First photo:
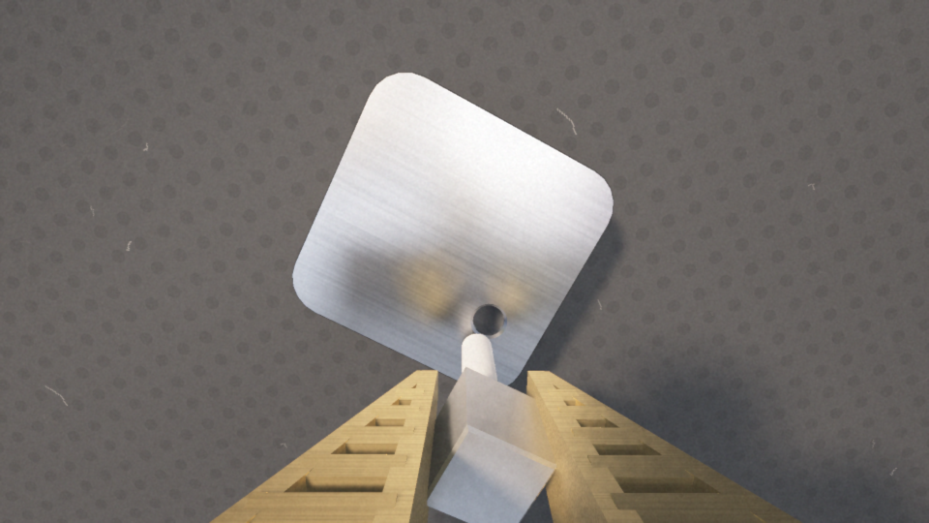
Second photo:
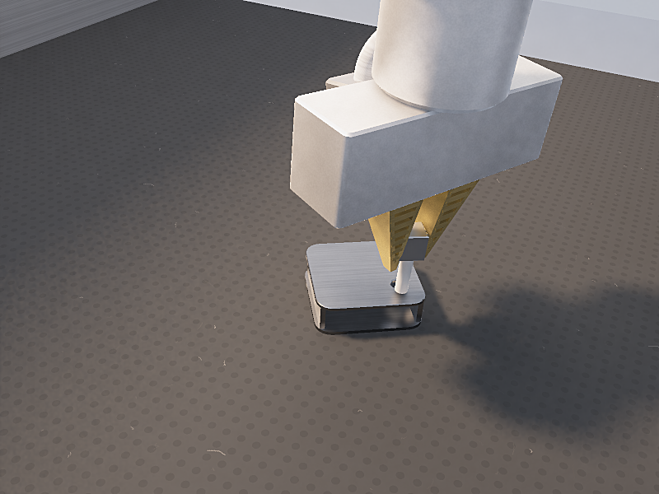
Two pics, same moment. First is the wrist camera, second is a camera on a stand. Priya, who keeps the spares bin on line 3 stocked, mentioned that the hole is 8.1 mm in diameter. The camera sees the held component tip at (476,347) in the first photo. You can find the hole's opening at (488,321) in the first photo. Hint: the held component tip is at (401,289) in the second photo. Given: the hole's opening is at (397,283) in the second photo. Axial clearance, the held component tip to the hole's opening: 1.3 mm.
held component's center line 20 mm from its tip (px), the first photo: (480,393)
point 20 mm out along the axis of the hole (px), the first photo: (495,356)
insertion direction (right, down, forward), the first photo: [0.00, -0.18, 0.98]
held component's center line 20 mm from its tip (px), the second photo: (406,262)
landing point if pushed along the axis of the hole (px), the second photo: (400,291)
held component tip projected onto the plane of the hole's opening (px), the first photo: (476,345)
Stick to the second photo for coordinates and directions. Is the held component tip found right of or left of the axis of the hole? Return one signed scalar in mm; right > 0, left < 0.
+2.5
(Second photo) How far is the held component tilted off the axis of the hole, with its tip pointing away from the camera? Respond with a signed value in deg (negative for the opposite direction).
+1
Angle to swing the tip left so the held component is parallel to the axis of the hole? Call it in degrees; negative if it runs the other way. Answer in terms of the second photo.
-2
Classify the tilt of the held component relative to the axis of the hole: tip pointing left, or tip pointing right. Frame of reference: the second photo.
left
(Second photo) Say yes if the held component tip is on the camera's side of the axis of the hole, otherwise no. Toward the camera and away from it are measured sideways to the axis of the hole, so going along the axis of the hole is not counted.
yes
